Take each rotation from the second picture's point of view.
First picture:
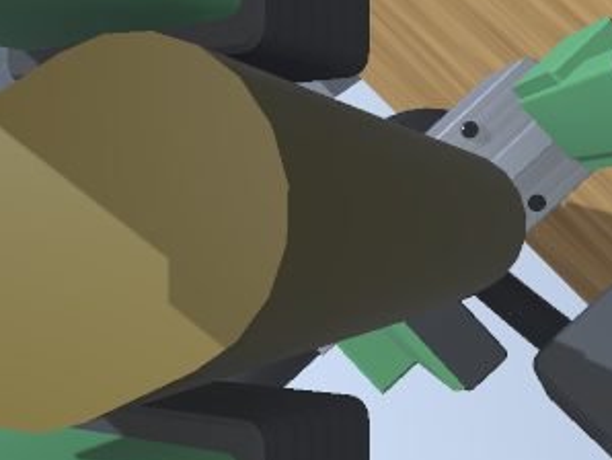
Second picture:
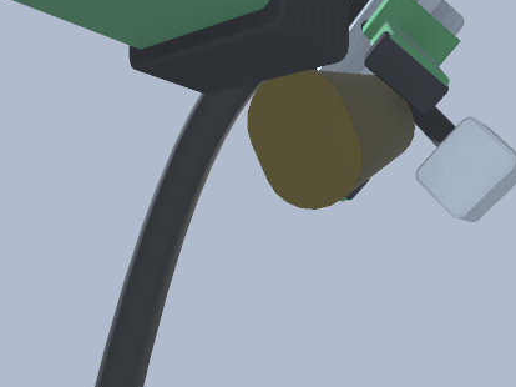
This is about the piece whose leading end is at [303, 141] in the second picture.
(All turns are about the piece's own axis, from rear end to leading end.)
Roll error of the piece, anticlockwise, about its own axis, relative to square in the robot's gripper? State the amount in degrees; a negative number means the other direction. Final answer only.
-25.5
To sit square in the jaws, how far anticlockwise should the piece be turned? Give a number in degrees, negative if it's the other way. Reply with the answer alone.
25.5
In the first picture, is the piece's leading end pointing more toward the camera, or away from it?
away
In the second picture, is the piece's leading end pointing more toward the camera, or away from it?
toward
